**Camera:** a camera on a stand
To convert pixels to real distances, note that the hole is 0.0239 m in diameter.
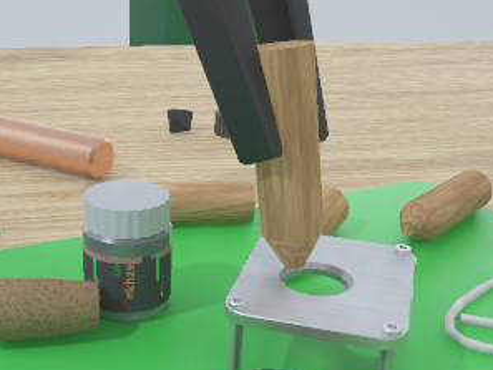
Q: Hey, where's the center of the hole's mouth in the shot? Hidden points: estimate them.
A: (316, 278)
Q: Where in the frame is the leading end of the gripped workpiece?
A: (294, 265)
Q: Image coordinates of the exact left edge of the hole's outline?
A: (284, 274)
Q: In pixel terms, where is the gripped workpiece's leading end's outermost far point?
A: (295, 261)
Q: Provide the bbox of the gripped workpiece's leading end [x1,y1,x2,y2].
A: [284, 261, 304, 268]
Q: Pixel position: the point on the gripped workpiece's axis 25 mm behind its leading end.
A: (290, 202)
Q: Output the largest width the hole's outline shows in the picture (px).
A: 64
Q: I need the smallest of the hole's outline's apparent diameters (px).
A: 28
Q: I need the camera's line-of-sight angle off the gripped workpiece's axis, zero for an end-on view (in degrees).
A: 68.2
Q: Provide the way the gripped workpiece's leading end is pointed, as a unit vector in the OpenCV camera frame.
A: [0.11, 0.93, 0.35]
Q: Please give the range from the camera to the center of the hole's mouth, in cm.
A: 28.8 cm
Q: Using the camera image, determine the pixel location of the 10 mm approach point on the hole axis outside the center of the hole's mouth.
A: (318, 254)
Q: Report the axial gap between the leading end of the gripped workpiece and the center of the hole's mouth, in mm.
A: 2
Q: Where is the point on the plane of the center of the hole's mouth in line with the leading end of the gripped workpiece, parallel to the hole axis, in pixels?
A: (294, 268)
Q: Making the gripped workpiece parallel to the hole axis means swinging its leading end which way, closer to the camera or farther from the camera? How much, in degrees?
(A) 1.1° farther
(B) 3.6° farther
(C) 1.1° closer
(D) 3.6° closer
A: B
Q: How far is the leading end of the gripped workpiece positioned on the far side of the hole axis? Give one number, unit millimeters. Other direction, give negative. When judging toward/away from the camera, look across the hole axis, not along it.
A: 6
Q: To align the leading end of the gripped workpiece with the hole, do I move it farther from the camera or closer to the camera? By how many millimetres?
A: 6 mm closer
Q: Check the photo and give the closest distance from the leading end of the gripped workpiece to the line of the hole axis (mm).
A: 11
